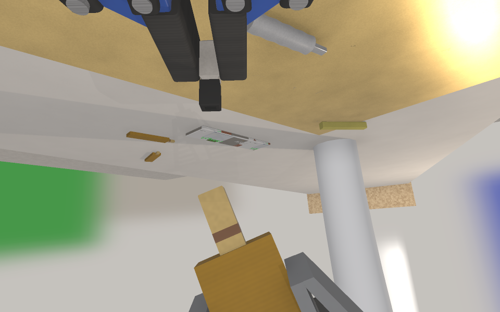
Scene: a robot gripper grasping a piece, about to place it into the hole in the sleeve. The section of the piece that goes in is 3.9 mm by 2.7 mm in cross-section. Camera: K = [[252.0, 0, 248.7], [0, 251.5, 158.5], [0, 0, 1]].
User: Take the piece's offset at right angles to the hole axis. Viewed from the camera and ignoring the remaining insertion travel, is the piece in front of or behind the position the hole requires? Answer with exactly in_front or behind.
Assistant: in_front
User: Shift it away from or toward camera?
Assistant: Away
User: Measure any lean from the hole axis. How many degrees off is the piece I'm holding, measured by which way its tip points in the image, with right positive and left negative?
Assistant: -20.8°
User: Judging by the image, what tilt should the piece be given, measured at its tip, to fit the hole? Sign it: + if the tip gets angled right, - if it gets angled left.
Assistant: 20.8°
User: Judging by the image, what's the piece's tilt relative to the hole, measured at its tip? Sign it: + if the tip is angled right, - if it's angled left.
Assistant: -20.8°
